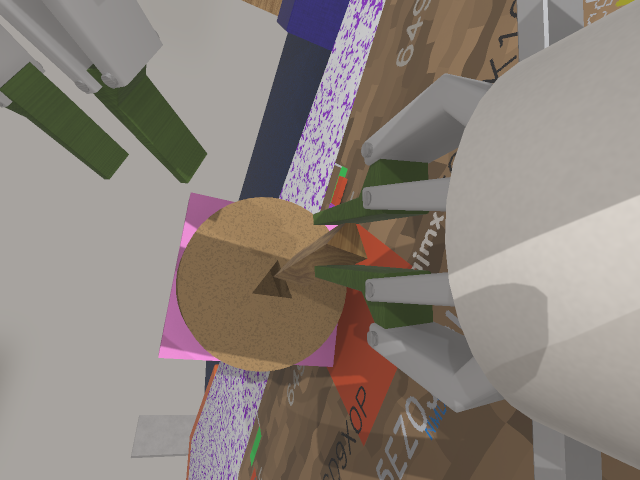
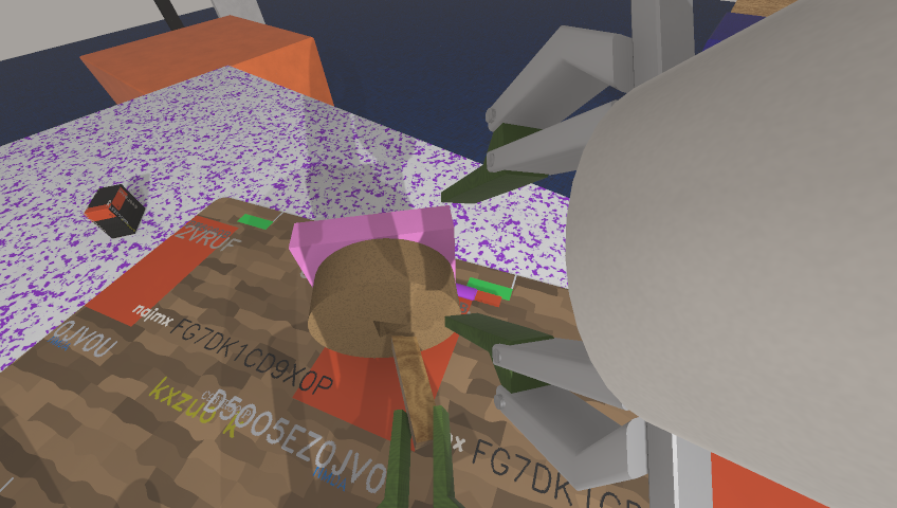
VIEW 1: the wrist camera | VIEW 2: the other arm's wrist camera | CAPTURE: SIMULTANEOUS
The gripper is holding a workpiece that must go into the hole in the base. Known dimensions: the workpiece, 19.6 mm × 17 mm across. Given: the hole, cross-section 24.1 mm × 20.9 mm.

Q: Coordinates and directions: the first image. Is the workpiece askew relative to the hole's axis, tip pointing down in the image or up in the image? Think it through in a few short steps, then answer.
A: Tip at (291, 272)
50 mm back along its center line: (333, 248)
If it were straight, that would be at (328, 266)
The difference has a component of 18.2 px up in the image
At about 2.26 px/mm, that's 18.2 / 2.26 = 8.1 mm
Its rear end leans asin(8.1 / 50) = 9° that way, so its tip points down in the image
=> Down
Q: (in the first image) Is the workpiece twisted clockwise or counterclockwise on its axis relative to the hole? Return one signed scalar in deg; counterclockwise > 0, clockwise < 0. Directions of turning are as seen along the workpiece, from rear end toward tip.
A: -8
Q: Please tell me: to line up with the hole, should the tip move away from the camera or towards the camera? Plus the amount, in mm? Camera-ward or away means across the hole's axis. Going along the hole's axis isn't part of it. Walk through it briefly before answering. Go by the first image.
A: The first image: tip at (291, 272), hole at (274, 283)
The second image: tip at (400, 340), hole at (387, 328)
Let g be the gap along the axis, d the offset away from the first image's camera, and s the offset downward in the first image
s ≈ -5.4 mm
In the first image it looks 10.0 mm out along the axis: 0.28 g + 0.96 d + 0.05 s = 10.0
In the second image it looks 8.8 mm out along the axis: 0.88 g + 0.44 d + 0.19 s = 8.8
Solving: g = 6.8 mm, d = 8.7 mm
=> 8.7 mm towards
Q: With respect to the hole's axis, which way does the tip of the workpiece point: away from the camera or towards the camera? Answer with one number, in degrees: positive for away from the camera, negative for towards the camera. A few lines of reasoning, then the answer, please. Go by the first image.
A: Tip at (291, 272)
50 mm back along its center line: (333, 248)
If it were straight, that would be at (328, 266)
The difference has a component of 7.8 px away from the camera
At about 2.03 px/mm, that's 7.8 / 2.03 = 3.8 mm
Its rear end leans asin(3.8 / 50) = 4° that way, so its tip points towards the camera
=> -4
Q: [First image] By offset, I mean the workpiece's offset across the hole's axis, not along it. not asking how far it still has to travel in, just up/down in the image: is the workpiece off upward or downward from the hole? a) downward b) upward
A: b
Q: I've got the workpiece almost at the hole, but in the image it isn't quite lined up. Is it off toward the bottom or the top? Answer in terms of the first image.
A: top
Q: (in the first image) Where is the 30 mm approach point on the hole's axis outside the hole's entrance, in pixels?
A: (291, 282)
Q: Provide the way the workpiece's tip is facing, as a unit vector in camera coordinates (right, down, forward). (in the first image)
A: [-0.45, 0.29, 0.85]
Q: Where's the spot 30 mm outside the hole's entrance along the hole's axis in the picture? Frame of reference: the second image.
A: (387, 372)
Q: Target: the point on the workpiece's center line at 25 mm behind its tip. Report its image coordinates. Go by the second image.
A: (408, 376)
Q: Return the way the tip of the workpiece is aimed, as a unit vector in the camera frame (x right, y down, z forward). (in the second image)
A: [-0.31, -0.74, 0.60]
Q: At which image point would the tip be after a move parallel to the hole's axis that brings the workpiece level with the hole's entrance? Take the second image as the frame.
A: (399, 331)
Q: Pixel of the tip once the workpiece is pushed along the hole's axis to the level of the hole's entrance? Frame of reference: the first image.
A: (287, 272)
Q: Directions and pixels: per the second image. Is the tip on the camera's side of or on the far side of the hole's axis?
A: Far side
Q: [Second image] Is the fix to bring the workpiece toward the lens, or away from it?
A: Toward the lens, 5.9 mm.
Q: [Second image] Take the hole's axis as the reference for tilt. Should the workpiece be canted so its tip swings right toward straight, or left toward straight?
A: Right
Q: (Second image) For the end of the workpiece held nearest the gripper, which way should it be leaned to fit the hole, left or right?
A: left
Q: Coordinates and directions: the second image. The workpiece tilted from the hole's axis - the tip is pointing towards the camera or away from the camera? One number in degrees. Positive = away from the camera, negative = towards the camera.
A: -1
